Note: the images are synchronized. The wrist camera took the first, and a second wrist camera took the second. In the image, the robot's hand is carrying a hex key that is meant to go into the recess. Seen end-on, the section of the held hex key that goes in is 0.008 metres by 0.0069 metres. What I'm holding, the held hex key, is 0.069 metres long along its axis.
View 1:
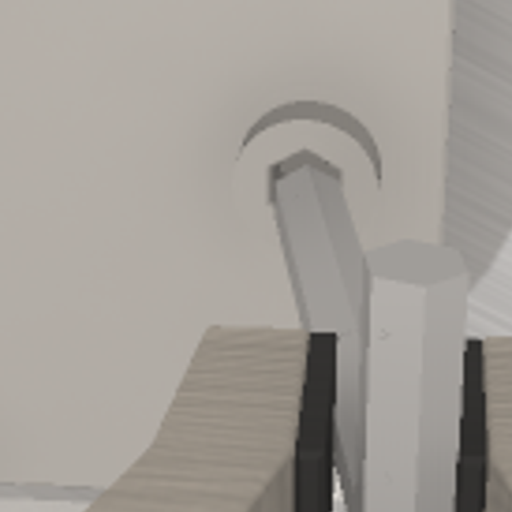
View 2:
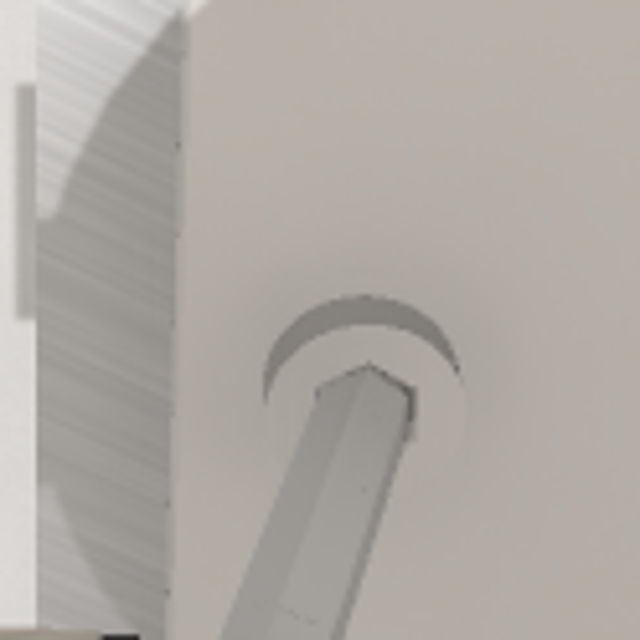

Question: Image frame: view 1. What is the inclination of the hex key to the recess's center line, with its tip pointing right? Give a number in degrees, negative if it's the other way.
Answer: -12

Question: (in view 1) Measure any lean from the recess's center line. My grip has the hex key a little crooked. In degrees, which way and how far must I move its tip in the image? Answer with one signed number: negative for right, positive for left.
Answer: -12°
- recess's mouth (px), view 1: x=305, y=187
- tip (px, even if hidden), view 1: x=306, y=196
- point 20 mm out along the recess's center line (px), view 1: x=285, y=266
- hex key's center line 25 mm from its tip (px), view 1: x=335, y=298
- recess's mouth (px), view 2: x=365, y=415
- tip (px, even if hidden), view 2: x=364, y=412
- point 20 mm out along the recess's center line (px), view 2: x=382, y=534
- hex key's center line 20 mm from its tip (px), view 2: x=323, y=526
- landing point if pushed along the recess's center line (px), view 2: x=363, y=407
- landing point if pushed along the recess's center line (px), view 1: x=306, y=193

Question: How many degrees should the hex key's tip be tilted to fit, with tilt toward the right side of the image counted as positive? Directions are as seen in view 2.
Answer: -12°

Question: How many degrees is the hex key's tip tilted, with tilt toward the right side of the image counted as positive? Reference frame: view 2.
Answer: 12°
